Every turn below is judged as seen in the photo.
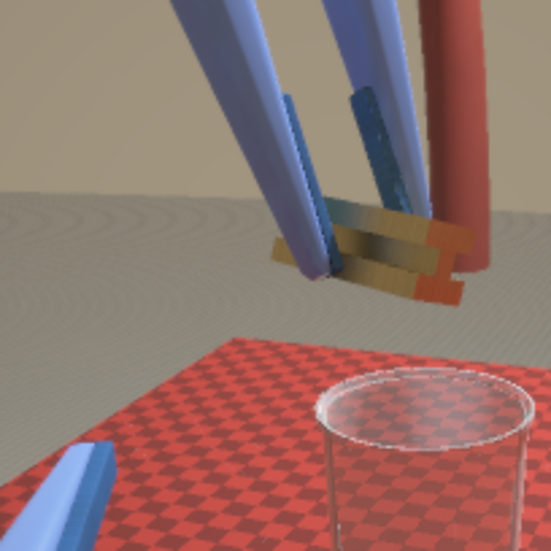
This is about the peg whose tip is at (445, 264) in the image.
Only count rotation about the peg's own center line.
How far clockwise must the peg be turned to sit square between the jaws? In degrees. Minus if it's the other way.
-18
